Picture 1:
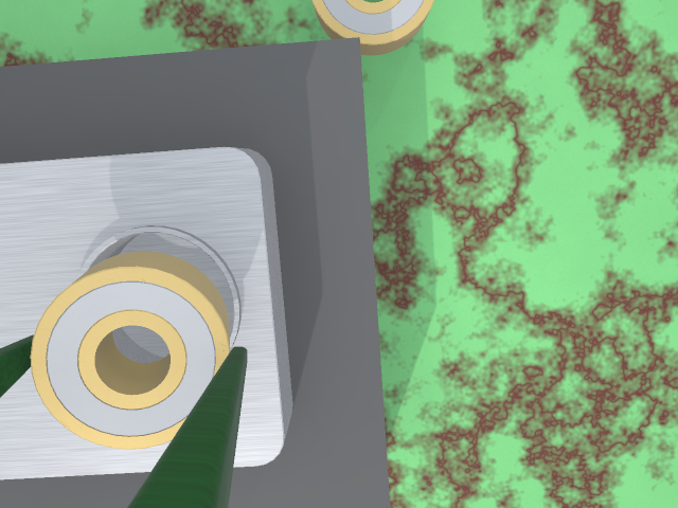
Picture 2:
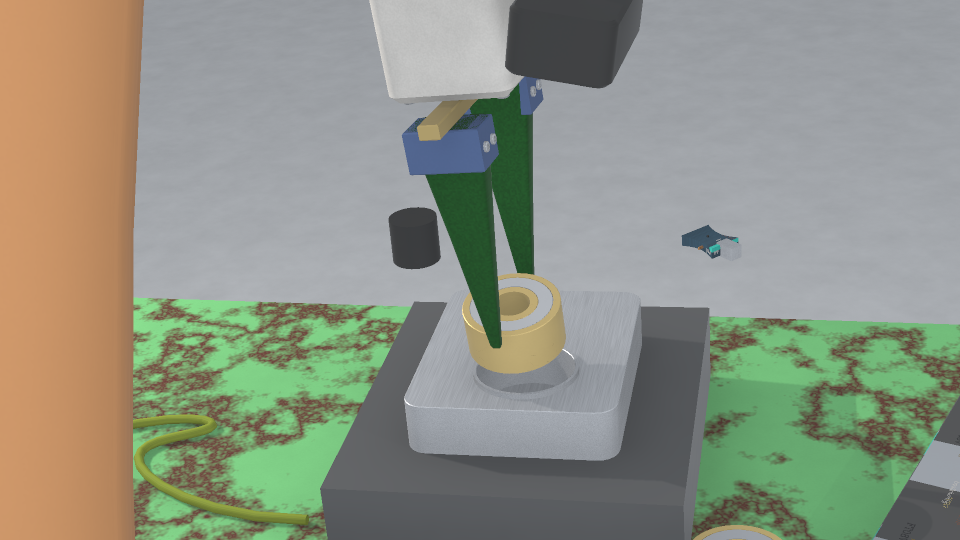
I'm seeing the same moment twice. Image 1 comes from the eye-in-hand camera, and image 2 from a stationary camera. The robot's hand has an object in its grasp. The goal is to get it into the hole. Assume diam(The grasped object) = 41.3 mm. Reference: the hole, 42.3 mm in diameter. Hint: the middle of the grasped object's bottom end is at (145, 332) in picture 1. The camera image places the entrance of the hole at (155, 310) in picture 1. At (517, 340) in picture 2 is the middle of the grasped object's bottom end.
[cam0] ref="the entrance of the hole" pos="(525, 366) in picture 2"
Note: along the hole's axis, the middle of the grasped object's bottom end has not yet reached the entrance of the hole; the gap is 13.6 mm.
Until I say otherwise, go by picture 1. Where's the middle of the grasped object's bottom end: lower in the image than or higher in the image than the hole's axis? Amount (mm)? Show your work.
Leading end at (145, 332), hole at (155, 310)
Gap along the axis ≈ 13.6 mm
Pushed straight in, it lands at (163, 318)
Its miss has a component of 8.2 px down in the image
Scale that way ≈ 3.58 px/mm
Offset = 8.2 / 3.58 = 2.3 mm
Final answer: lower, 2.3 mm

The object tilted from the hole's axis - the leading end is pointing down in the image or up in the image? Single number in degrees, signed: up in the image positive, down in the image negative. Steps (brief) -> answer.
Leading end at (145, 332)
20 mm back along its center line: (133, 359)
If it were straight, that would be at (113, 359)
The difference has a component of 0.6 px down in the image
At about 4.44 px/mm, that's 0.6 / 4.44 = 0.1 mm
Its tail end leans asin(0.1 / 20) = 0° that way
Final answer: 0
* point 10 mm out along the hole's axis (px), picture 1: (142, 320)
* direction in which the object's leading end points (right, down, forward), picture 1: [-0.18, -0.16, 0.97]
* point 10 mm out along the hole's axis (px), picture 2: (524, 346)
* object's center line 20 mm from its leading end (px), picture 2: (511, 304)
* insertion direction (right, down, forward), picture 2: [0.08, 0.90, 0.44]
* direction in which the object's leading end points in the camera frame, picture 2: [0.14, 0.79, 0.60]
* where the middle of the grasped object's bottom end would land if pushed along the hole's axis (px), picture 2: (519, 368)
